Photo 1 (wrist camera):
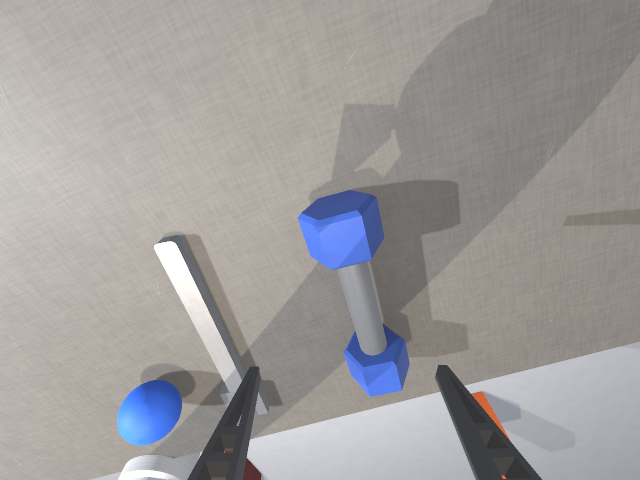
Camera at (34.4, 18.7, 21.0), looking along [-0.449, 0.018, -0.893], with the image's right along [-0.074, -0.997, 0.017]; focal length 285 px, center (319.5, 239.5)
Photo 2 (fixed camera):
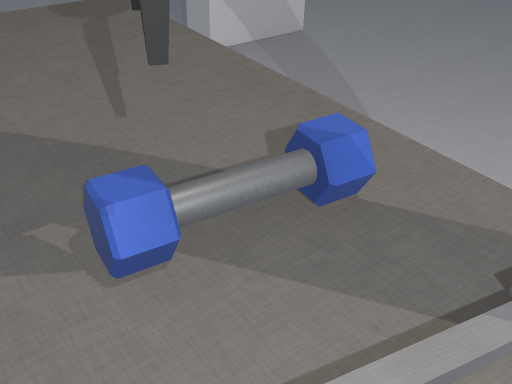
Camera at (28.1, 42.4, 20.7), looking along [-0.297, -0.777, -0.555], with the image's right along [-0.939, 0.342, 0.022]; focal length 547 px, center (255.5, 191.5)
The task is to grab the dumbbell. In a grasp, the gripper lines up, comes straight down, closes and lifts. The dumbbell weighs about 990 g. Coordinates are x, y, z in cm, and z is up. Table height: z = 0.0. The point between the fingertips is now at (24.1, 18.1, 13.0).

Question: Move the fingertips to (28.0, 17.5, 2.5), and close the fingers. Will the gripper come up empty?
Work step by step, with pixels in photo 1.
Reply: Open fingertips: (286, 199) and (393, 200)
Their height above the table: 2.5 cm
Way in: clear.
The fingers overlap it by 2.4 cm from their tips.
They meet a corner or a slope.
That's too steep for friction to hold.
Answer: Yes.

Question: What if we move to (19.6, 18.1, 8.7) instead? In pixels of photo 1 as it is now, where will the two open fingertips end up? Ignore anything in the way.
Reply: (284, 361) and (402, 360)

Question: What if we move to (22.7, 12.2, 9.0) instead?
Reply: (382, 321) and (512, 321)

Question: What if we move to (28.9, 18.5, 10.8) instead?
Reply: (239, 246) and (418, 247)

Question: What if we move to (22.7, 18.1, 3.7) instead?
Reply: (285, 275) and (385, 275)

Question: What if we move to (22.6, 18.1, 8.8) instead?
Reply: (276, 327) and (405, 326)

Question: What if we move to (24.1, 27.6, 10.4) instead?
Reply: (78, 340) and (226, 339)

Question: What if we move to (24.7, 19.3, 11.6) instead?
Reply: (237, 338) and (400, 337)
